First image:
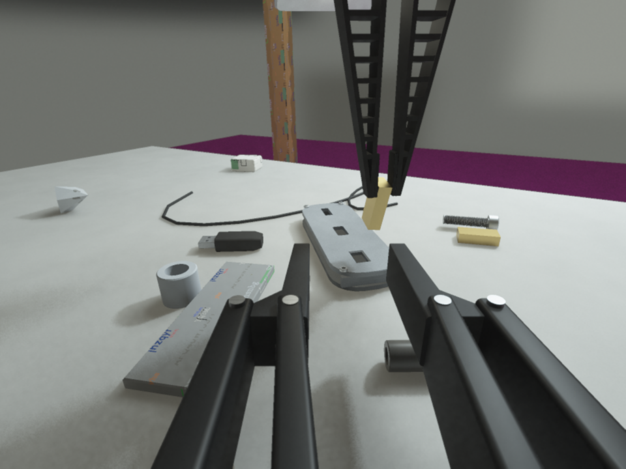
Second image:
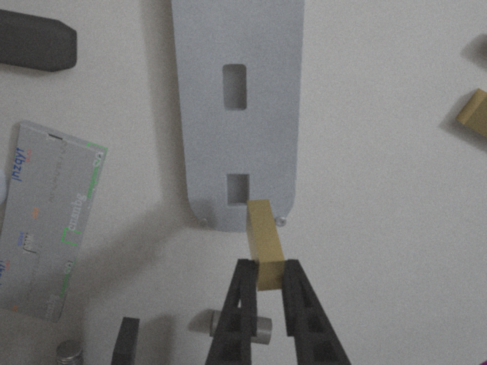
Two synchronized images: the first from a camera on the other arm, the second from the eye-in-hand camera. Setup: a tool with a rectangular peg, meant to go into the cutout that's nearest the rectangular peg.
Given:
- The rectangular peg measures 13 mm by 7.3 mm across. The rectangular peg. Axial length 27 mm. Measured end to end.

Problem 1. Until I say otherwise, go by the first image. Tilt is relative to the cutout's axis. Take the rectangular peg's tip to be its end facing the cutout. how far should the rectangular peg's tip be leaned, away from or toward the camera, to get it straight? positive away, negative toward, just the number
-8°
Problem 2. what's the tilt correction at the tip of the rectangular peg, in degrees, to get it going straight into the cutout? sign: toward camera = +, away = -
+8°
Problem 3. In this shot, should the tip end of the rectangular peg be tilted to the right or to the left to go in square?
It should be tilted to the right.
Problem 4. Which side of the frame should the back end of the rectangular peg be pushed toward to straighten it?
Left
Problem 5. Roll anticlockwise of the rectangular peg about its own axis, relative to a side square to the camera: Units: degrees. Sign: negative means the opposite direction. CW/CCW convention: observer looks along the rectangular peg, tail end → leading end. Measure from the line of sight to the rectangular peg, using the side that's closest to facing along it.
25
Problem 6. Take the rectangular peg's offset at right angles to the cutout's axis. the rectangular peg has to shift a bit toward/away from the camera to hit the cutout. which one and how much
toward, 4.1 mm
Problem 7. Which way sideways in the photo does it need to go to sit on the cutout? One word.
left
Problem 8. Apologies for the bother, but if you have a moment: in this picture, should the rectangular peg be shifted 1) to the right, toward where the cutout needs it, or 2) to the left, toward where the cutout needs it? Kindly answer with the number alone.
2
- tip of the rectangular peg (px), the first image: (370, 223)
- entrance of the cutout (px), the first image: (359, 256)
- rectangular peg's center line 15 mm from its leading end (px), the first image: (376, 201)
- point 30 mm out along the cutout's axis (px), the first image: (361, 209)
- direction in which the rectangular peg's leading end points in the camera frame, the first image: [-0.13, 0.83, 0.55]
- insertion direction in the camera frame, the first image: [0.02, 0.91, 0.41]
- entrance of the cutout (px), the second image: (237, 191)
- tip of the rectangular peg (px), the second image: (257, 214)
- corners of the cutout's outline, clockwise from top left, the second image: (226, 175), (247, 175), (247, 206), (227, 207)
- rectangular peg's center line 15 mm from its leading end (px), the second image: (264, 246)
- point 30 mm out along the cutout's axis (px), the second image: (236, 236)
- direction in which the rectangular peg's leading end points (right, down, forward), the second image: [-0.13, -0.62, 0.78]
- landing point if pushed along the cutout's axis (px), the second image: (255, 187)
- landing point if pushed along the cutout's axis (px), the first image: (369, 253)
